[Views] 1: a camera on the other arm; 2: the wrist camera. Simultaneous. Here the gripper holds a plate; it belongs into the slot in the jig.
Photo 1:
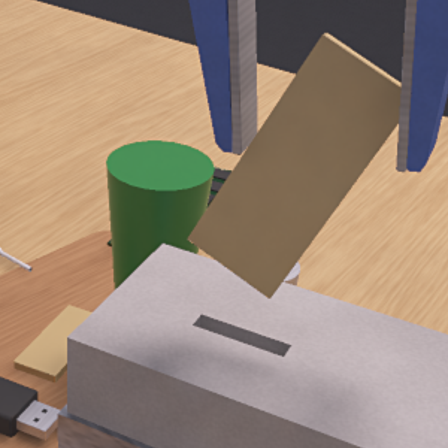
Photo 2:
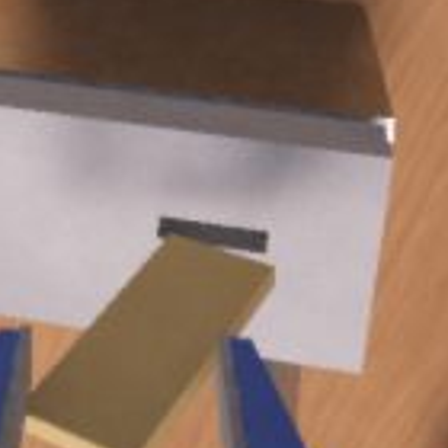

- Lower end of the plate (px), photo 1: (230, 267)
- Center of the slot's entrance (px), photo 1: (241, 335)
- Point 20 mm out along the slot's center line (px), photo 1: (252, 246)
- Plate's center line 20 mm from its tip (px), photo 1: (292, 177)
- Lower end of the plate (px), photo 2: (222, 257)
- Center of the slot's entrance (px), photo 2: (212, 234)
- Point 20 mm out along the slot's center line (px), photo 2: (202, 284)
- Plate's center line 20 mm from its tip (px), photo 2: (159, 336)
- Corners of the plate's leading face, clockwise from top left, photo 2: (171, 232), (276, 265), (276, 283), (172, 249)
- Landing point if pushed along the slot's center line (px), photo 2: (229, 217)
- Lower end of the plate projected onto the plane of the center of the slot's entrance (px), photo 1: (221, 340)
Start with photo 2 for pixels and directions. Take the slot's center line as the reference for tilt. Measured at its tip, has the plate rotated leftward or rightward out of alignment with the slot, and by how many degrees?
Rightward, 20°
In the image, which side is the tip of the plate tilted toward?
Right
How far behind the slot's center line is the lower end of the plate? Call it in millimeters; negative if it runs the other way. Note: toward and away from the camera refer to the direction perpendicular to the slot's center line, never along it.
-3.7
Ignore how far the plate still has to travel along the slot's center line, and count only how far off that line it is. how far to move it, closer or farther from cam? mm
farther, 3.7 mm
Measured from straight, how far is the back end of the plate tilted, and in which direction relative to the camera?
20°, away from the camera
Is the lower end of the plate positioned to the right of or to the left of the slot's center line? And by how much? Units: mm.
2.3 mm right
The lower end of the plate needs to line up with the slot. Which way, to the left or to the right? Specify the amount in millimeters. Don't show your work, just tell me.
2.3 mm left
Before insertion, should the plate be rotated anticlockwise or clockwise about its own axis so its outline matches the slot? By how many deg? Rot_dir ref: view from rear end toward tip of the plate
4 deg clockwise
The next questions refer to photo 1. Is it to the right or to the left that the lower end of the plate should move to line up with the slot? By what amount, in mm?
3.6 mm right
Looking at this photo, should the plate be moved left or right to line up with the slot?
It should be moved right.
